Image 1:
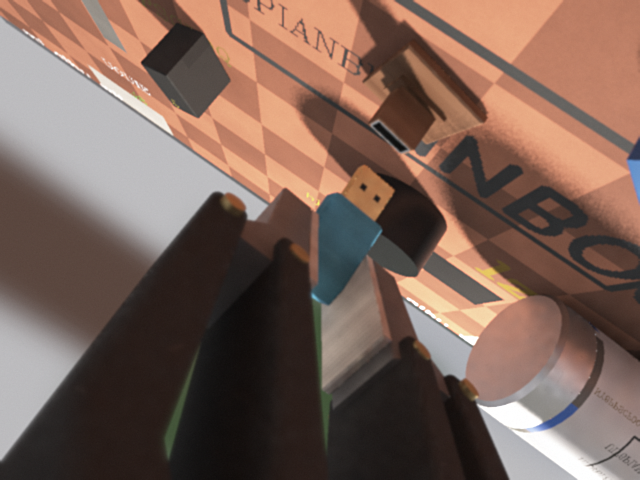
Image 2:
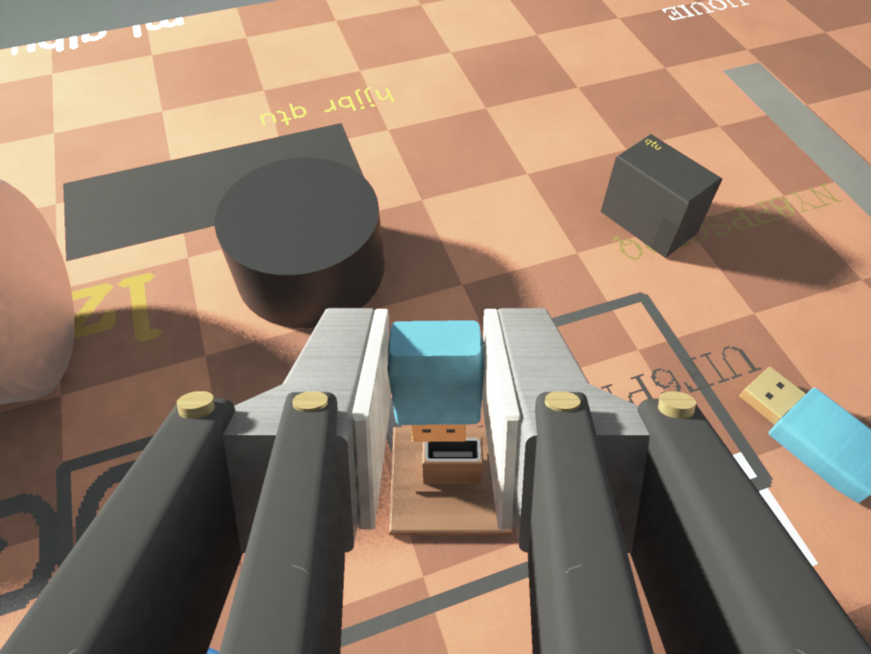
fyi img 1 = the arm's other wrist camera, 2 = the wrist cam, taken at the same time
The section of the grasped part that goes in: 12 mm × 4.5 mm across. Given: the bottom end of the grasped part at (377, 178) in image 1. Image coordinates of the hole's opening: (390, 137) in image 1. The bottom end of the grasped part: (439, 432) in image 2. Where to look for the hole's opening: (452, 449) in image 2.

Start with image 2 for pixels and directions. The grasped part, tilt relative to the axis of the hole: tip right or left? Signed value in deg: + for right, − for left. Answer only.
1
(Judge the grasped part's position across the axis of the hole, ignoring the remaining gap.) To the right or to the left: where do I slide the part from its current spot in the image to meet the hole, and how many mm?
To the right, 3.3 mm
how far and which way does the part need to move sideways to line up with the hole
3.3 mm right
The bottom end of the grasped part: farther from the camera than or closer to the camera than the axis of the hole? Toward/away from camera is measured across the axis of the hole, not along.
closer
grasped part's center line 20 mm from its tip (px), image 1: (340, 233)
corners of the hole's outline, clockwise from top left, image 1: (371, 125), (379, 121), (408, 149), (400, 152)
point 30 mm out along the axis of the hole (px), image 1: (334, 215)
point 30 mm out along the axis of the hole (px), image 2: (455, 388)
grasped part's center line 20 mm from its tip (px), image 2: (437, 389)
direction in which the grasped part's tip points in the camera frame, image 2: [0.02, 0.57, 0.82]
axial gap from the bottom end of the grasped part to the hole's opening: 13.8 mm
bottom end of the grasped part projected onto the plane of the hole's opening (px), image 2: (438, 458)
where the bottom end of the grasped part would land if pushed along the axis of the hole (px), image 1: (401, 143)
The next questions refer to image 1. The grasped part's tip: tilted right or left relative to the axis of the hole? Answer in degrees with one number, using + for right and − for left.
-1
